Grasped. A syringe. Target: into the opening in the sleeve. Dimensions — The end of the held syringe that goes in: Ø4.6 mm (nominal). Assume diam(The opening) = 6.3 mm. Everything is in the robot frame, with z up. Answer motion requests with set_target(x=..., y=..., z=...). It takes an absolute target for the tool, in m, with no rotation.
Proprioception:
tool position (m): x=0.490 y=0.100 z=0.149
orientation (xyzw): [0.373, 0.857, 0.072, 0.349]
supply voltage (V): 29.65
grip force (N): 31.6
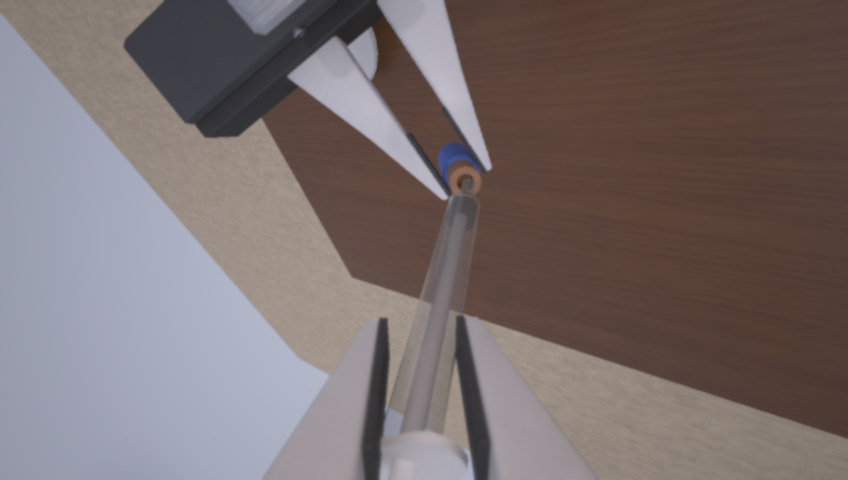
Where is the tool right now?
x=0.490 y=0.100 z=0.149

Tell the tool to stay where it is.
set_target(x=0.490, y=0.100, z=0.149)
